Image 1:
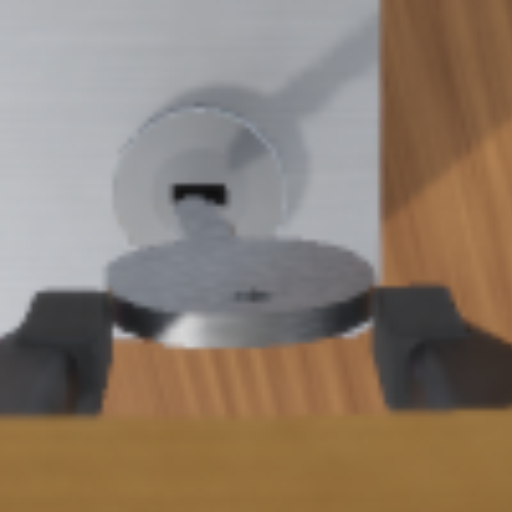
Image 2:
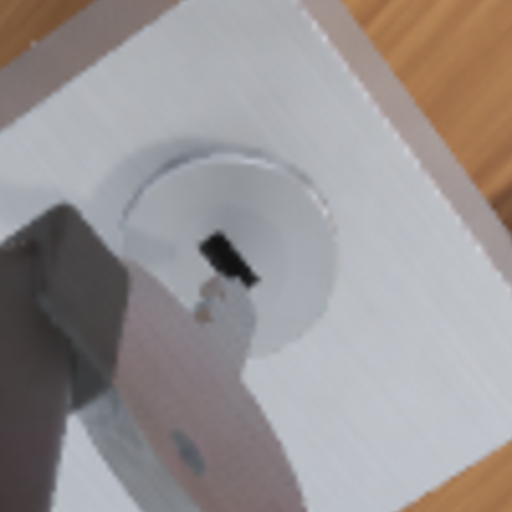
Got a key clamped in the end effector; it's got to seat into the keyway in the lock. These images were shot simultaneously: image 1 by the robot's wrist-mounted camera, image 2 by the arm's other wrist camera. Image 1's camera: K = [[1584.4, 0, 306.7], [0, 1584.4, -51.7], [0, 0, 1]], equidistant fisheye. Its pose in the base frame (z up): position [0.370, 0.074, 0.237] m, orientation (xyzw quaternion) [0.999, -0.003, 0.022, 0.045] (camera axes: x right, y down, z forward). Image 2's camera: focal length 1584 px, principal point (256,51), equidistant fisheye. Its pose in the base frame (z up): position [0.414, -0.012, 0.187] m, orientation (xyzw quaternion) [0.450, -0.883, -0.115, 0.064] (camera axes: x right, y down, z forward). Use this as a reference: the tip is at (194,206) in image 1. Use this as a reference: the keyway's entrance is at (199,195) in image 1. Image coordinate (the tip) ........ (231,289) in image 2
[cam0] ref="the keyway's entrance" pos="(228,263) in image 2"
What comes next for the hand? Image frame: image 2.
Tilt the key's rear end 6° to the right and 7° away from the viewer, pivoting on its tip. Then push it straight in.
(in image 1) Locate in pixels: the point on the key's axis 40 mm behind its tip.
(246,302)
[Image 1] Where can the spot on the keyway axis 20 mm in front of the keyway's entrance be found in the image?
(195,237)
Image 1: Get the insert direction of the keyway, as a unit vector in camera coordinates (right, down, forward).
[-0.05, -0.09, 0.99]
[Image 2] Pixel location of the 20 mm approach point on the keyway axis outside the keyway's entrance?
(226,351)
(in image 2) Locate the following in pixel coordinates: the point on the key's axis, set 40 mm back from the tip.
(176,446)
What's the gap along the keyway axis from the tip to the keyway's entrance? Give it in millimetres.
5.4 mm
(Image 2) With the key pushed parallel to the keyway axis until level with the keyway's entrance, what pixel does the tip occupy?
(231,267)
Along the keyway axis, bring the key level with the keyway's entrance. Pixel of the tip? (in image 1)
(195,195)
